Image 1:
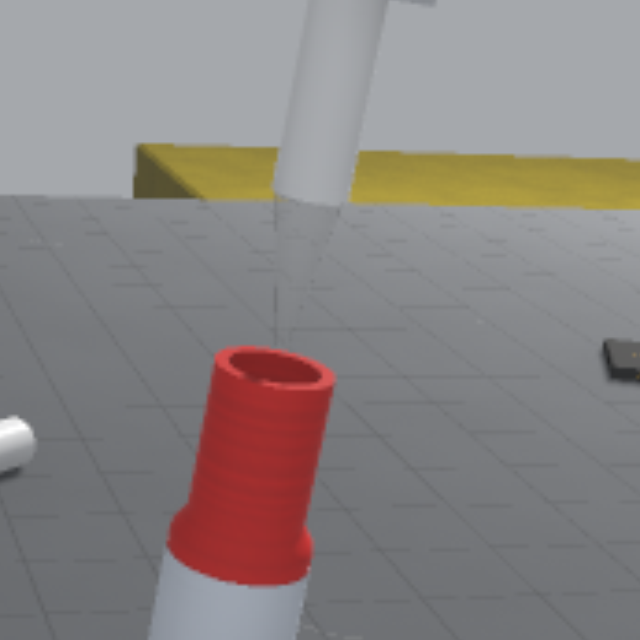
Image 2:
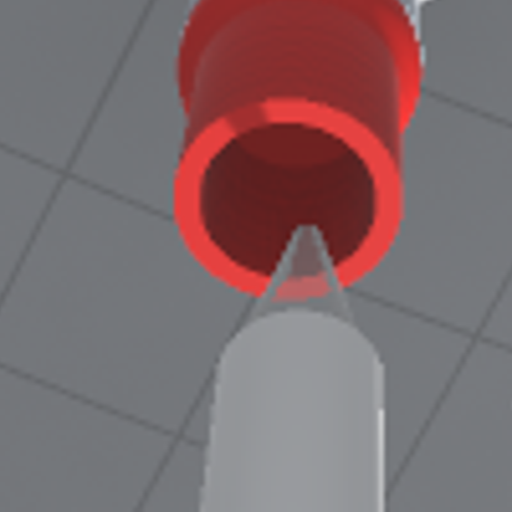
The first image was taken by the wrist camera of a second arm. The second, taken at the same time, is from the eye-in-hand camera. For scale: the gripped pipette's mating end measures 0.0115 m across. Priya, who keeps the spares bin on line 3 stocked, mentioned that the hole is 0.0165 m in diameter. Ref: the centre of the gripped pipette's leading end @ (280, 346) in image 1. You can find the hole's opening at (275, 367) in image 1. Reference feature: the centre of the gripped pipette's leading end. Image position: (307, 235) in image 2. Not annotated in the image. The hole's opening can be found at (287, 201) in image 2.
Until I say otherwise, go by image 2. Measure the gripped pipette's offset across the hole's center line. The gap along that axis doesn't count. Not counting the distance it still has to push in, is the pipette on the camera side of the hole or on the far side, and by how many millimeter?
On the far side, 1.9 mm.
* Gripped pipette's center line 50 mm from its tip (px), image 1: (335, 63)
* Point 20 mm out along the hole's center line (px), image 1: (297, 258)
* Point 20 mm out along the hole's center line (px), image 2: (278, 298)
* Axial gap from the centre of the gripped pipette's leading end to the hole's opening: 3.1 mm
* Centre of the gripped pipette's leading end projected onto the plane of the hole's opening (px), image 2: (308, 221)
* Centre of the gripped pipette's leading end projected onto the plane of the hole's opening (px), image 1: (276, 363)
